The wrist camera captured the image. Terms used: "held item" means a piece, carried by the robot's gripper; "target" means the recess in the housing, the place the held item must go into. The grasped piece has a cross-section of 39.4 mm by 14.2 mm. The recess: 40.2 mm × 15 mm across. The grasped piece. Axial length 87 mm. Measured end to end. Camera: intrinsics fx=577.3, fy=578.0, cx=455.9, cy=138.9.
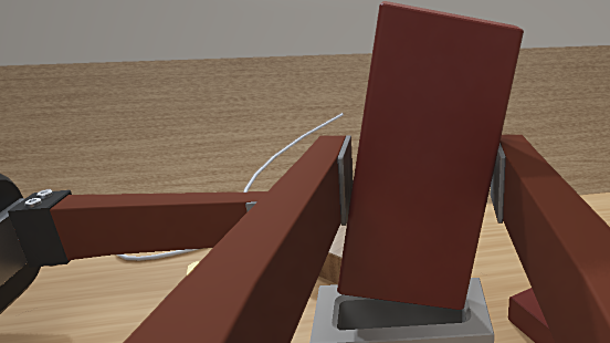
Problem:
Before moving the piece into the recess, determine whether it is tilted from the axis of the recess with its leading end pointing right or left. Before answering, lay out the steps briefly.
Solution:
Leading end at [401, 290]
50 mm back along its center line: [429, 140]
If it were straight, that would be at [399, 143]
The difference has a component of 30.3 px right
At about 3.47 px/mm, that's 30.3 / 3.47 = 8.7 mm
Its upper end leans asin(8.7 / 50) = 10° that way, so its leading end points left
Answer: left
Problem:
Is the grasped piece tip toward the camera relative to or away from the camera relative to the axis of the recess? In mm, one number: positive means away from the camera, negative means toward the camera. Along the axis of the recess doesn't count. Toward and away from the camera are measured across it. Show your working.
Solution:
Leading end at [401, 290], recess at [402, 307]
Gap along the axis ≈ 6.5 mm
Pushed straight in, it lands at [402, 307]
Its miss has a component of 0.0 px away from the camera
Scale that way ≈ 1.98 px/mm
Offset = 0.0 / 1.98 = 0.0 mm
Answer: 0.0
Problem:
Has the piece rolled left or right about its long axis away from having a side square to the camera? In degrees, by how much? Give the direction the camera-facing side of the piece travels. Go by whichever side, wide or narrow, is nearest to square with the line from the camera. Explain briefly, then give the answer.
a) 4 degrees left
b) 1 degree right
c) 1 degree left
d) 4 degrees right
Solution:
Across its leading end, its midline runs from [340, 282] to [461, 298]
Square to the camera, that would run from [341, 280] to [461, 301]
So it's rolled about 4° right
Answer: d
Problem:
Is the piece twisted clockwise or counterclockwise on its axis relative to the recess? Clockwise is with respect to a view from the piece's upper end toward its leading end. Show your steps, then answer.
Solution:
Across its leading end, its midline runs from [340, 282] to [461, 298]
Matched to the recess, that would run from [340, 284] to [461, 296]
So it's rolled about 3° clockwise
Answer: clockwise
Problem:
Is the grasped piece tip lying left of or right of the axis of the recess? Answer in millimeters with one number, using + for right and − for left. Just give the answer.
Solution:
0.0
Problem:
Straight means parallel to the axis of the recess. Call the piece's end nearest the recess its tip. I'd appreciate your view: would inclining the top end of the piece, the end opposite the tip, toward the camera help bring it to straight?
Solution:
Yes
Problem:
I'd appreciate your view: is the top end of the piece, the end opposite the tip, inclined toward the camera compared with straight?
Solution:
No
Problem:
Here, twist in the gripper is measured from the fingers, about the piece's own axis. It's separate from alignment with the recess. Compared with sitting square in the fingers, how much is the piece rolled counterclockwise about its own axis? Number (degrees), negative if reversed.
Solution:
0
